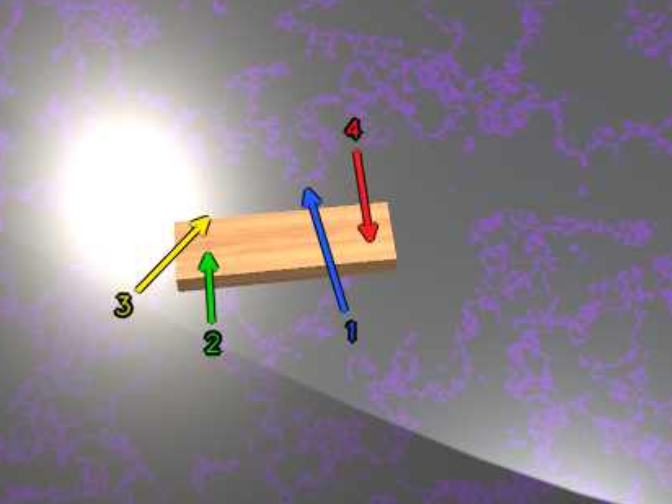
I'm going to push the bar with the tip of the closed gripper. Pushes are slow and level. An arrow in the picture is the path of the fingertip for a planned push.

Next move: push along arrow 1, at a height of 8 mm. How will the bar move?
It slides, and turns counterclockwise by about 50° (seen from above).
